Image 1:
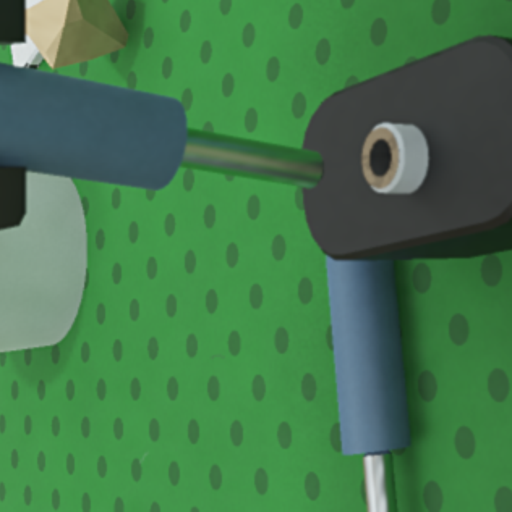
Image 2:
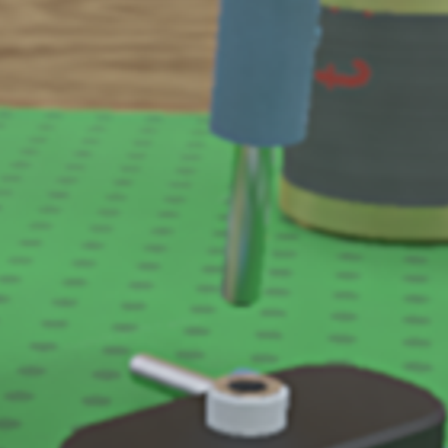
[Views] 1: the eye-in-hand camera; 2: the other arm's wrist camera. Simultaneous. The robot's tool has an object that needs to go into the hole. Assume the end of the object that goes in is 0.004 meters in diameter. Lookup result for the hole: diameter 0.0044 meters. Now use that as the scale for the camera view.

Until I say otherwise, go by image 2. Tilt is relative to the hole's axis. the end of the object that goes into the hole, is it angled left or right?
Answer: left
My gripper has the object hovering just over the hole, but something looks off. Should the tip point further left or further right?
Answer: Further right.
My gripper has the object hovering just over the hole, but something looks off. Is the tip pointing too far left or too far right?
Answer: Too far left.
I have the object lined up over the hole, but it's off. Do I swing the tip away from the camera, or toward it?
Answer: Toward the camera.
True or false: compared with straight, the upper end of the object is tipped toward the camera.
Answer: True
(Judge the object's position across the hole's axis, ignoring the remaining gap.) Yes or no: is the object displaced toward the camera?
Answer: No
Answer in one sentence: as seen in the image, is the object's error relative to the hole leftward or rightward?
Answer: Its error is leftward.
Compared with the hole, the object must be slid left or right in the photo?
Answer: Right
